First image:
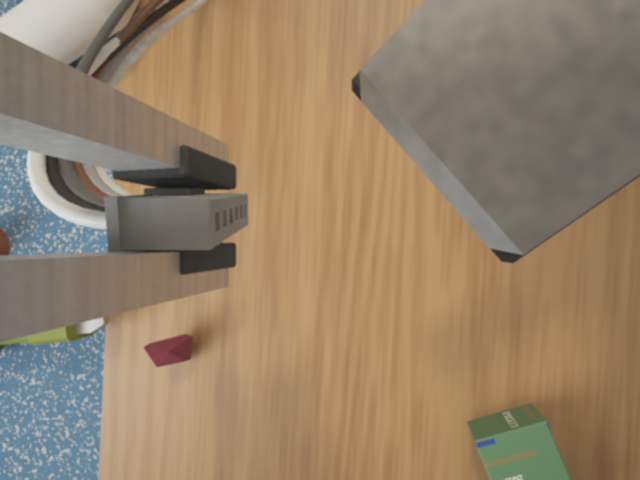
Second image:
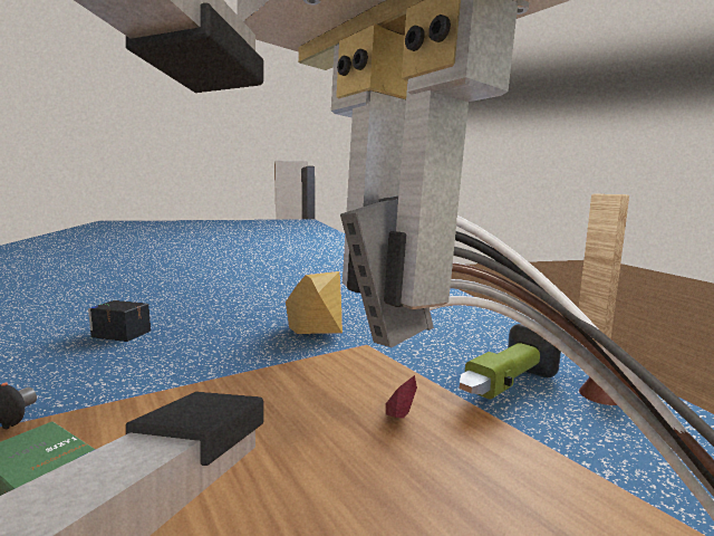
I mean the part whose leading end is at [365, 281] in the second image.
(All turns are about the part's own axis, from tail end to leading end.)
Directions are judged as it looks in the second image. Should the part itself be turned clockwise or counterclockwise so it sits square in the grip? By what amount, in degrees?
clockwise, 8 degrees
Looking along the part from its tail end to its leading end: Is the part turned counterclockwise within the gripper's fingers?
no
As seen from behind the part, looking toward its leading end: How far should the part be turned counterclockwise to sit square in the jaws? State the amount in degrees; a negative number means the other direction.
+8
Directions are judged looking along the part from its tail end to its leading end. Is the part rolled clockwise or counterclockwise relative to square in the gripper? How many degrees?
clockwise, 8 degrees
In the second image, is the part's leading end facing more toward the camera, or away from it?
toward
